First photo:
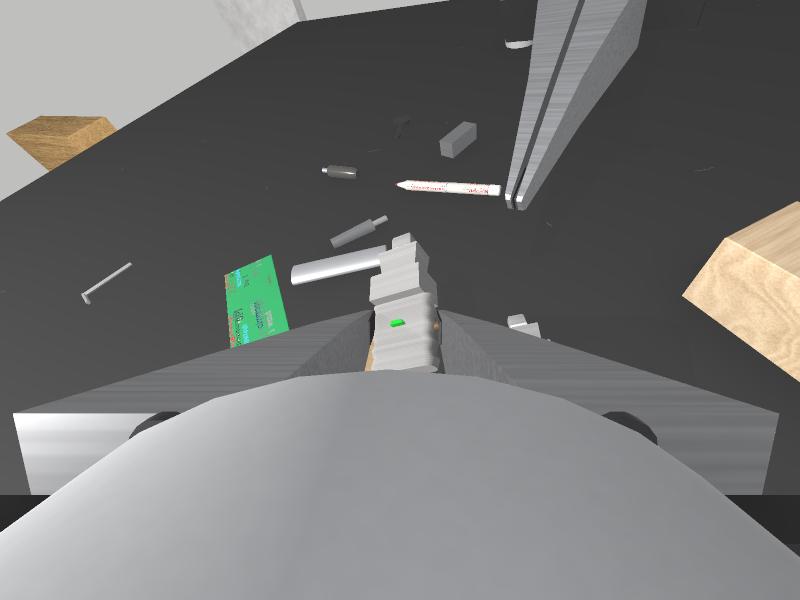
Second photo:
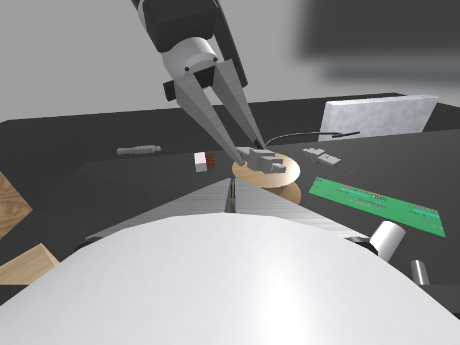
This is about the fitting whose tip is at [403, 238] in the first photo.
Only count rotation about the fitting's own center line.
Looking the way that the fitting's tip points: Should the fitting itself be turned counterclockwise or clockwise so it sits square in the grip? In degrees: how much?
28° clockwise

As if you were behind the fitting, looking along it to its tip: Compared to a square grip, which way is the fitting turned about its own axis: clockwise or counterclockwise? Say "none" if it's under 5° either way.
counterclockwise
